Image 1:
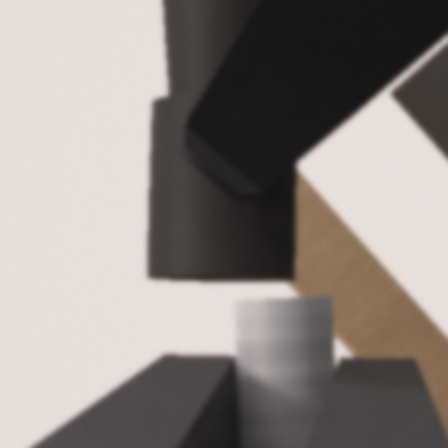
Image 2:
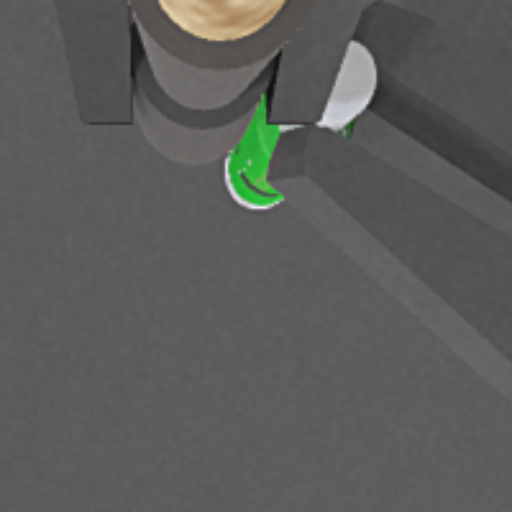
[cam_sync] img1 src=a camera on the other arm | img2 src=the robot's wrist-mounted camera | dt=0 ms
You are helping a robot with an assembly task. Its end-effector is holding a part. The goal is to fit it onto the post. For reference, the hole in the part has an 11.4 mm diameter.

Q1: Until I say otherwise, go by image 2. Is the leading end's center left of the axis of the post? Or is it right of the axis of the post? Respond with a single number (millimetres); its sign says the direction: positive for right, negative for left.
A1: -22.6
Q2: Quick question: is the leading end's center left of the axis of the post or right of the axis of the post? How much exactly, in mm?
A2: left, 22.6 mm
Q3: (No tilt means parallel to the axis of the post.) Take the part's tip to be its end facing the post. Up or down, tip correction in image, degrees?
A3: Up 4°
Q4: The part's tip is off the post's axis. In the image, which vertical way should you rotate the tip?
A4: Up
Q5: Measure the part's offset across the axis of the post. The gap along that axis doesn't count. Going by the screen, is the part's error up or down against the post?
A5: The error is down on the screen.
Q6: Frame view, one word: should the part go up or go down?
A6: up
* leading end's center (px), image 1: [220, 280]
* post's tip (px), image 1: [282, 298]
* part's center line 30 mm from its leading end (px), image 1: [227, 41]
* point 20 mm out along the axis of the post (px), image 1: [274, 110]
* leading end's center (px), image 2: [194, 97]
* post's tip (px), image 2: [341, 80]
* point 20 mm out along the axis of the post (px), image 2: [375, 43]
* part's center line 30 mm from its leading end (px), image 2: [209, 21]
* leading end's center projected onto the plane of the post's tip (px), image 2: [193, 101]
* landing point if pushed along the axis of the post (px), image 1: [221, 302]
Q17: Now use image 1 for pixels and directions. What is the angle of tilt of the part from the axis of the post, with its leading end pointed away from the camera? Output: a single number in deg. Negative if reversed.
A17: 0
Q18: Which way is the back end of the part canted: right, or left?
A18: It's canted right.
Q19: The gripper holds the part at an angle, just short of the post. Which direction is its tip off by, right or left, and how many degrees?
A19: Left, 4 degrees
